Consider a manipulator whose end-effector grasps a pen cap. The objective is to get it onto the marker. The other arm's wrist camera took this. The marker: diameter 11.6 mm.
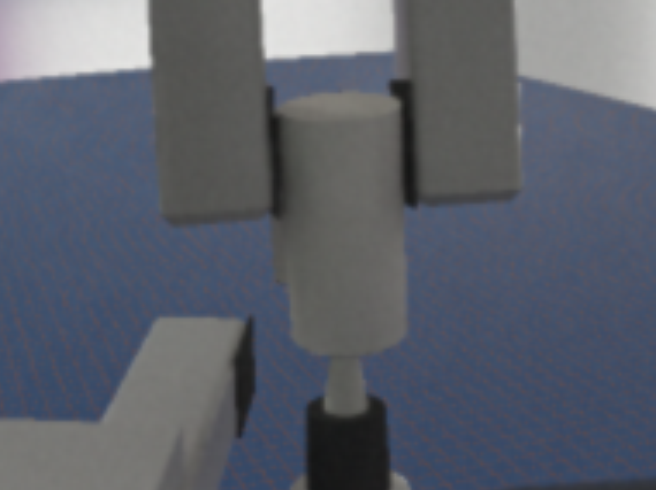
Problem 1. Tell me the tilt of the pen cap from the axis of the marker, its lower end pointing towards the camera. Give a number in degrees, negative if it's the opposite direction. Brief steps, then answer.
If it were straight, the pen cap would be seen about 71° from end-on
It's seen about 66° from end-on
Its top leans 71 - 66 = 5° towards the camera, so its lower end points away from the camera
Answer: -5
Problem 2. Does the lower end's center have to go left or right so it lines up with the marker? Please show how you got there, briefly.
Lower end at (349, 333), marker at (344, 351)
Gap along the axis ≈ 1.8 mm
Pushed straight on, it lands at (349, 347)
Its miss has a component of 5.7 px right
Scale that way ≈ 7.74 px/mm
Offset = 5.7 / 7.74 = 0.7 mm
Answer: Left
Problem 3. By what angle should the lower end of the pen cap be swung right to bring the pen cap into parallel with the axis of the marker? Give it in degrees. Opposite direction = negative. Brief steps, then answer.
Lower end at (349, 333)
30 mm back along its center line: (339, 106)
If it were straight, that would be at (344, 102)
The difference has a component of 4.8 px left
At about 8.21 px/mm, that's 4.8 / 8.21 = 0.6 mm
Its top leans asin(0.6 / 30) = 1° that way, so its lower end points right
Answer: -1
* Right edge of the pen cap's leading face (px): (406, 330)
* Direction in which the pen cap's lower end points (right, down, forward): [0.00, 0.91, 0.42]
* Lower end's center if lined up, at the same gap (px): (343, 337)
